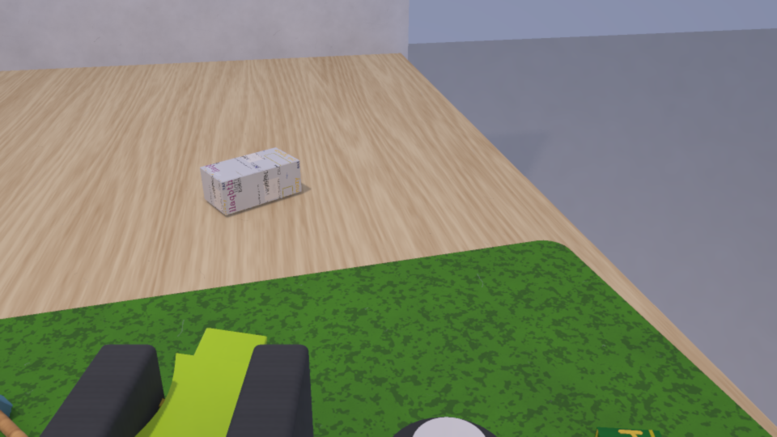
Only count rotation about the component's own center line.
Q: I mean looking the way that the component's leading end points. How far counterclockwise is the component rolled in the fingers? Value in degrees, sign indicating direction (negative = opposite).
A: -10
